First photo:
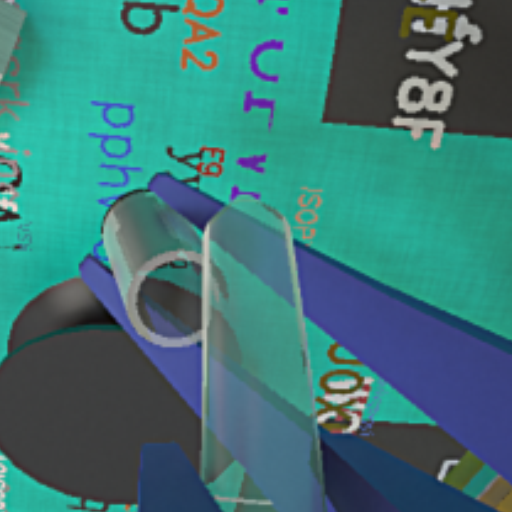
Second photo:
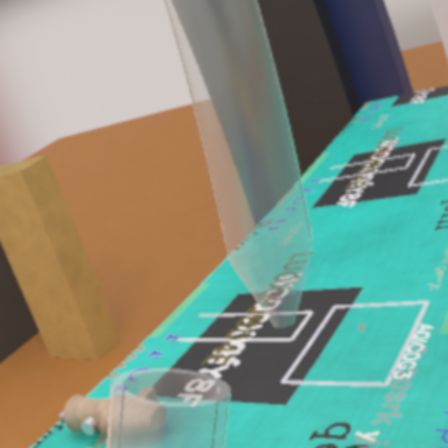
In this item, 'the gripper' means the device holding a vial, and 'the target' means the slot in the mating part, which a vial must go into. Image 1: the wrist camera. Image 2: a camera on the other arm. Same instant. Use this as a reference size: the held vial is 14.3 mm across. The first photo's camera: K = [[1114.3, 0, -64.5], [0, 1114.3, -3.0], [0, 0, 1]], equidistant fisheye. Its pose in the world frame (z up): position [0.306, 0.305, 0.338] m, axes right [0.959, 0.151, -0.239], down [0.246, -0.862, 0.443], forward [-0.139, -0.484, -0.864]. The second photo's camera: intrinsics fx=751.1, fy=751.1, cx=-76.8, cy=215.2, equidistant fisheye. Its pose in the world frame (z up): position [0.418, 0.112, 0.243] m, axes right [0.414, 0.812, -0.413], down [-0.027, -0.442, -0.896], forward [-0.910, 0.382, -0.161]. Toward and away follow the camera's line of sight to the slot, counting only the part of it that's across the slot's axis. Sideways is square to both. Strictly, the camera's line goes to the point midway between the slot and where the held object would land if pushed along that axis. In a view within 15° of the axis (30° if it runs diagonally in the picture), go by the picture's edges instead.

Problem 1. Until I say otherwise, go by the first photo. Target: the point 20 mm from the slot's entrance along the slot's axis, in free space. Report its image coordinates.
(197, 341)
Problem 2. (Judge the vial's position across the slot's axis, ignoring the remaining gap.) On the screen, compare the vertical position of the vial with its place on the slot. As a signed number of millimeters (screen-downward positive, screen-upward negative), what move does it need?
+20 mm
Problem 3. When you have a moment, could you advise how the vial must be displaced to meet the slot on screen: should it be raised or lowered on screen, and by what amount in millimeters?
Lowered, 20 mm
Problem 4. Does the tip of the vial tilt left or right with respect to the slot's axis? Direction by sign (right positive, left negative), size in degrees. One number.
10
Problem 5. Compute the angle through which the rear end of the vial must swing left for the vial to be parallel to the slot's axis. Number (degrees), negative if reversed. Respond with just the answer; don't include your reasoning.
-10
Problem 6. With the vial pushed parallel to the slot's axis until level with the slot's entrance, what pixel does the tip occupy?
(234, 191)
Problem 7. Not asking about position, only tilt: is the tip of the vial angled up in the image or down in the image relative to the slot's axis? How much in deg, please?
up, 13°
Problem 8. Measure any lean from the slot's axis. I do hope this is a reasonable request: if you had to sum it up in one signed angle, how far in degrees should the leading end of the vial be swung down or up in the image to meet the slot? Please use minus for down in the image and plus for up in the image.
-13°
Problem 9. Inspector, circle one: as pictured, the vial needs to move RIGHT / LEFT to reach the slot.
Left
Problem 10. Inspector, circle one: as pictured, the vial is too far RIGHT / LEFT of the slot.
Right
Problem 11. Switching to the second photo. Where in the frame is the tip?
(284, 323)
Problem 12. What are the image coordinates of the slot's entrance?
(171, 386)
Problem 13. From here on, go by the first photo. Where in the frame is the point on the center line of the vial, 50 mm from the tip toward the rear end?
(257, 381)
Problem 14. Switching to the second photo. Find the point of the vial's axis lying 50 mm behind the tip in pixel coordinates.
(216, 22)
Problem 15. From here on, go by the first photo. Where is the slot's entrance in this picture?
(177, 299)
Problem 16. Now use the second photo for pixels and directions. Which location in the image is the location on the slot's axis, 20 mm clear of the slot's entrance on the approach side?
(179, 257)
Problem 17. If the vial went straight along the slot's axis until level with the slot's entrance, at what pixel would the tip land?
(279, 369)
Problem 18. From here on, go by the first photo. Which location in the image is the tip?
(244, 203)
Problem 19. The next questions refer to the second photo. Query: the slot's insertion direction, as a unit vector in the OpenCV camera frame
[0.00, 1.00, 0.10]
